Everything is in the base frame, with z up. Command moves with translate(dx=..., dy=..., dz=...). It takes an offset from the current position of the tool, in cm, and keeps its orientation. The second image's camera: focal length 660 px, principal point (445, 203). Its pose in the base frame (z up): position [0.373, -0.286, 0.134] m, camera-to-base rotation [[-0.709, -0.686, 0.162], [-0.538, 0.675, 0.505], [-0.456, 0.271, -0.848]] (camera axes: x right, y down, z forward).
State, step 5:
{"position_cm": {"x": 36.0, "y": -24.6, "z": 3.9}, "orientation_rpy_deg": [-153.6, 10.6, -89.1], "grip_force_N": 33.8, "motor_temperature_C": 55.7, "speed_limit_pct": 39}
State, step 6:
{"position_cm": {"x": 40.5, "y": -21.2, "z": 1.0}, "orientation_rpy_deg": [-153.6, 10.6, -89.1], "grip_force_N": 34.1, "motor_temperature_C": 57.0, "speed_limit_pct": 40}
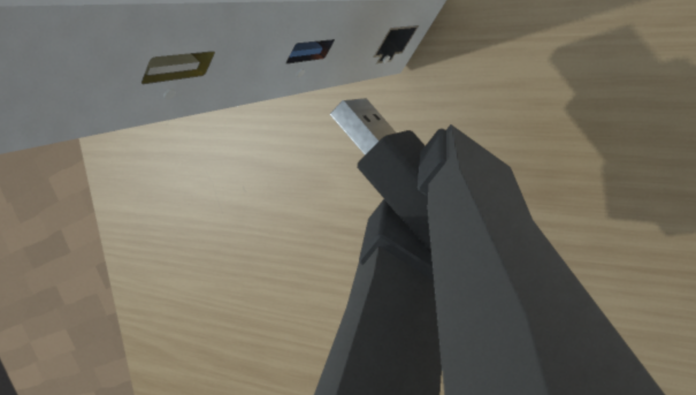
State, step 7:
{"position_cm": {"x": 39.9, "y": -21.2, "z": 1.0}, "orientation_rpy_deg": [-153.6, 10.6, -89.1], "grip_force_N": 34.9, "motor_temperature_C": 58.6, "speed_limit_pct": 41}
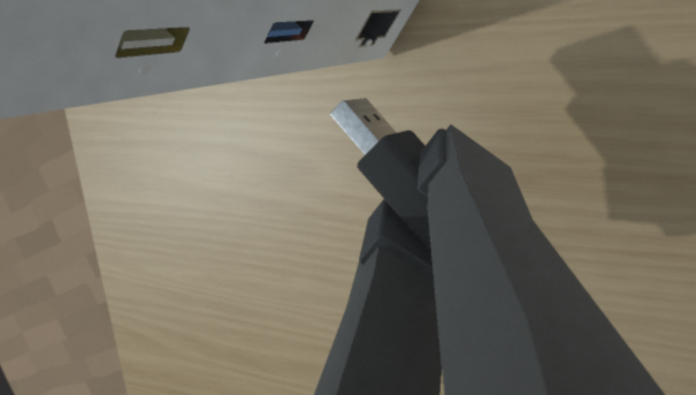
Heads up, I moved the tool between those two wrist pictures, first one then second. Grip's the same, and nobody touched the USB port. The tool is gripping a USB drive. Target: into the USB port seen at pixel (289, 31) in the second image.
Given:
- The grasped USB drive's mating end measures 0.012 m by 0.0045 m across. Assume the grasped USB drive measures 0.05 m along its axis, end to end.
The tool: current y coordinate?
-21.2 cm
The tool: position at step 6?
{"x": 40.5, "y": -21.2, "z": 1.0}
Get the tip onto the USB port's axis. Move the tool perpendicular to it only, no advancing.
translate(dx=0.0, dy=-1.0, dz=1.2)
